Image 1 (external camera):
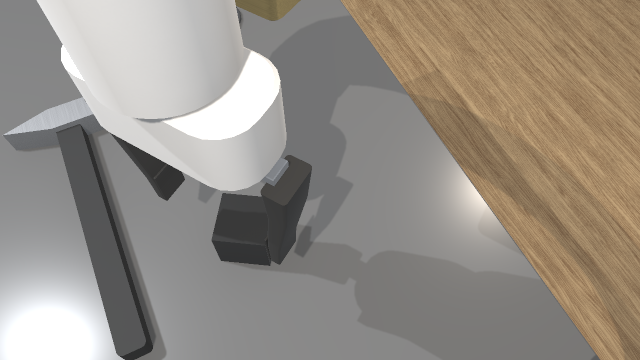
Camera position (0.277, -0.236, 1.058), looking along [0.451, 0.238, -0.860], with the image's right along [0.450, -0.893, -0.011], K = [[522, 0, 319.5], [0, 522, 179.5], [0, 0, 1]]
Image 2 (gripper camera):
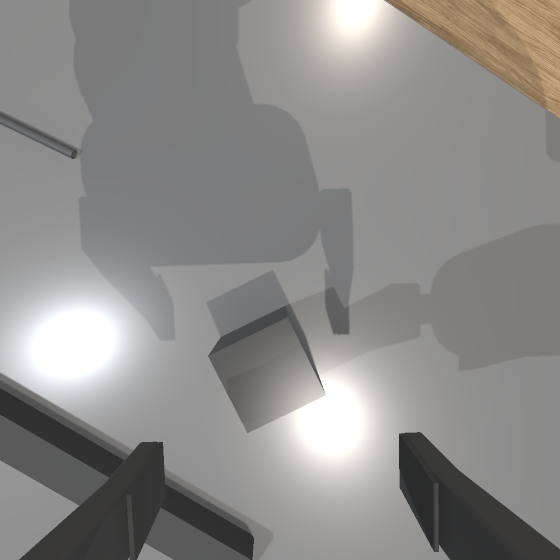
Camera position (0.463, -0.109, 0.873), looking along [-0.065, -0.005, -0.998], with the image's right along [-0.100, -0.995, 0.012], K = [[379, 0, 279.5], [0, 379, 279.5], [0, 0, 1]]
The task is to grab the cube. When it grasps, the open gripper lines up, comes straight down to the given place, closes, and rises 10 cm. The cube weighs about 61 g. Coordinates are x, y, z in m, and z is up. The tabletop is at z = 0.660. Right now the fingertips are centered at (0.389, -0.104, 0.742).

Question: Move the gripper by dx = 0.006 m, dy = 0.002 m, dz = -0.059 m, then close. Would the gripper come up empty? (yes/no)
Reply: no

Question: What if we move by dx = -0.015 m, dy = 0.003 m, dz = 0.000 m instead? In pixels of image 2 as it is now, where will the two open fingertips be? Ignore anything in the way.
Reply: (161, 509) and (394, 500)

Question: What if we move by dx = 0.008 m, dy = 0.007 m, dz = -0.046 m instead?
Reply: (176, 400) and (351, 394)

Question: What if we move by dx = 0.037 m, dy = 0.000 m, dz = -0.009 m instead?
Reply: (160, 361) and (383, 353)

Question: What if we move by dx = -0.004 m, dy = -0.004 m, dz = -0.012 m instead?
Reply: (186, 459) and (400, 451)
